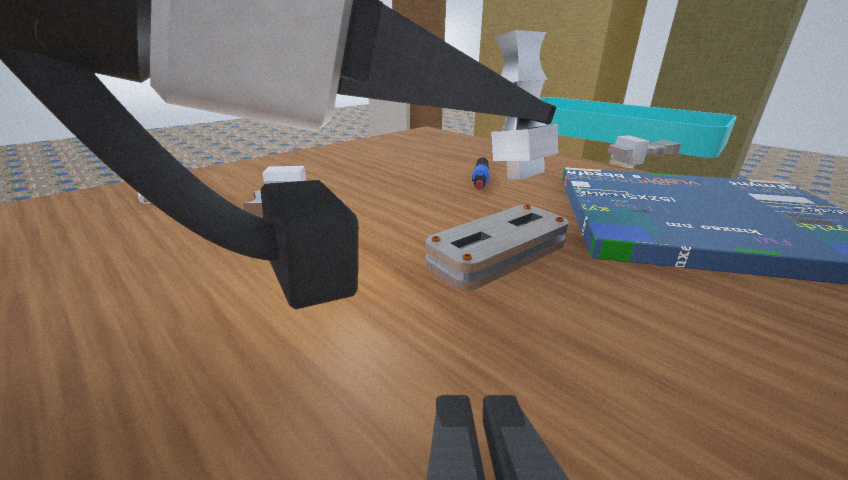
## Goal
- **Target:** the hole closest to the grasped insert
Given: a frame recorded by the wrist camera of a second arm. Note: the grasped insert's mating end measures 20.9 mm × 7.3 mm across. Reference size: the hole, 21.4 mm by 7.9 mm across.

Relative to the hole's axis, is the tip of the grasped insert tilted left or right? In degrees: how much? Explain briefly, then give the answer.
Tip at (526, 175)
50 mm back along its center line: (522, 68)
If it were straight, that would be at (541, 66)
The difference has a component of 19.4 px left
At about 2.26 px/mm, that's 19.4 / 2.26 = 8.6 mm
Its rear end leans asin(8.6 / 50) = 10° that way, so its tip points right
Answer: right, 10°

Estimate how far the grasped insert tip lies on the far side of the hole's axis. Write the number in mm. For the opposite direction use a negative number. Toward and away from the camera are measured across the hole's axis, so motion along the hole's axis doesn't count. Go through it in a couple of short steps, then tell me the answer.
Tip at (526, 175), hole at (525, 219)
Gap along the axis ≈ 25.6 mm
Pushed straight in, it lands at (519, 222)
Its miss has a component of 3.4 px towards the camera
Scale that way ≈ 0.74 px/mm
Offset = 3.4 / 0.74 = 4.6 mm
Answer: -4.6

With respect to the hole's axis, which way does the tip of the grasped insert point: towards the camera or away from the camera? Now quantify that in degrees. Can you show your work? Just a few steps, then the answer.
If it were straight, the grasped insert would be seen about 73° from end-on
It's seen about 81° from end-on
Its rear end leans 81 - 73 = 8° away from the camera, so its tip points towards the camera
Answer: towards, 8°

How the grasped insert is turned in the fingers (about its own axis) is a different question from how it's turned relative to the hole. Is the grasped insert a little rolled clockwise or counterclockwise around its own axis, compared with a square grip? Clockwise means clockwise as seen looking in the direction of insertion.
counterclockwise

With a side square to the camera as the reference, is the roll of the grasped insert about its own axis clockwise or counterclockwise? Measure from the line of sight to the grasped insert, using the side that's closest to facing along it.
clockwise

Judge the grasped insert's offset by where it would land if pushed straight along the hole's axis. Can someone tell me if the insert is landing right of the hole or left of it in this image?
It's landing left of it.

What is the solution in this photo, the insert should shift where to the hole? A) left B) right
B
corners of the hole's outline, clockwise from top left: (506, 221), (532, 212), (543, 217), (518, 226)
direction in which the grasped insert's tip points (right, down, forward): [0.12, 0.95, 0.30]
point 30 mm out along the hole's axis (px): (533, 165)
